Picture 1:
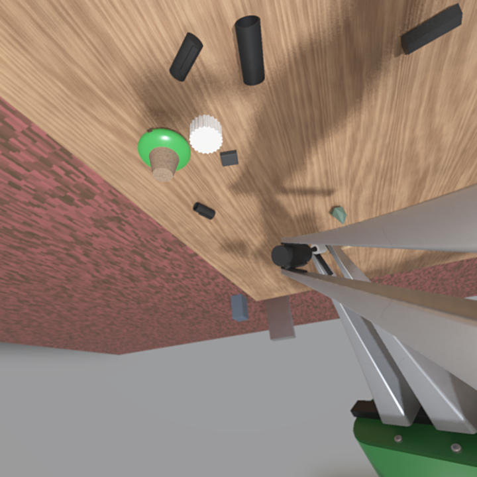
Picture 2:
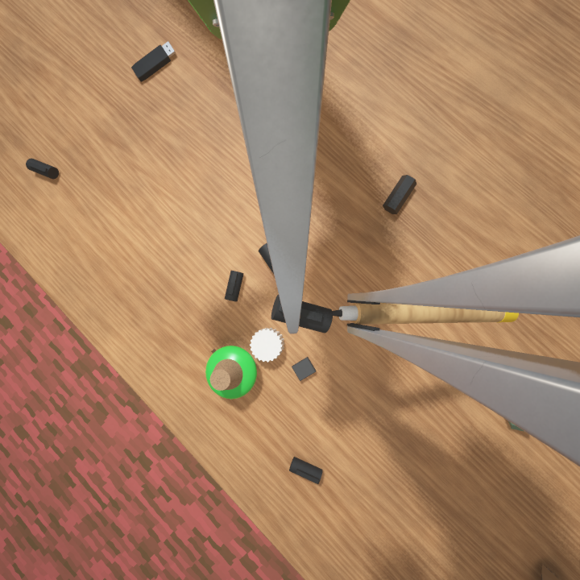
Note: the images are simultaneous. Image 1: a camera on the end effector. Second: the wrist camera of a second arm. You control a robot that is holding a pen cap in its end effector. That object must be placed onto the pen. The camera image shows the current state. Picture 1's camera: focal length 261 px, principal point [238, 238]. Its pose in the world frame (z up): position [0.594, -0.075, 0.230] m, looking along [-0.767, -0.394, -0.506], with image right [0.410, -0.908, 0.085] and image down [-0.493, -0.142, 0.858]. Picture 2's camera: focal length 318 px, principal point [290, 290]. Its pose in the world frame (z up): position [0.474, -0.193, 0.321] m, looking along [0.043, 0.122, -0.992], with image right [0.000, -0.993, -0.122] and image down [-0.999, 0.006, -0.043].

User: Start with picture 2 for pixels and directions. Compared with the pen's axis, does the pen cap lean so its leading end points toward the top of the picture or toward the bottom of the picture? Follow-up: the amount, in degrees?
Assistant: down, 15°
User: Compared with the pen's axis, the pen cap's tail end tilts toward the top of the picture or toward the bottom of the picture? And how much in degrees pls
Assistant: up, 15°
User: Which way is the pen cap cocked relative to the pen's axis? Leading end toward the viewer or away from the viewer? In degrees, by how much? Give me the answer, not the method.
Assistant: 0°
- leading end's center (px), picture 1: [304, 253]
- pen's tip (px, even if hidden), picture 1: [309, 250]
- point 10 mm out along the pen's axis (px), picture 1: [300, 253]
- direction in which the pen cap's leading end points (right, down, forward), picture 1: [0.70, -0.02, 0.72]
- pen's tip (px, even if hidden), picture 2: [331, 313]
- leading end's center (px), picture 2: [327, 321]
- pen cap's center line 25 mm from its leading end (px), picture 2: [283, 309]
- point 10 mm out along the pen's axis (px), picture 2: [313, 313]
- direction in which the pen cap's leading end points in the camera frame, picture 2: [0.94, 0.27, 0.19]
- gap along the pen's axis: 2 mm
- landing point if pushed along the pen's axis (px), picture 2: [331, 321]
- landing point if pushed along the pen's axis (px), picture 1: [306, 252]
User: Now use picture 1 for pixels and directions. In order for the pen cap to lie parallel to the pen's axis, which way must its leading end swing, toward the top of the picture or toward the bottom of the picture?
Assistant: up
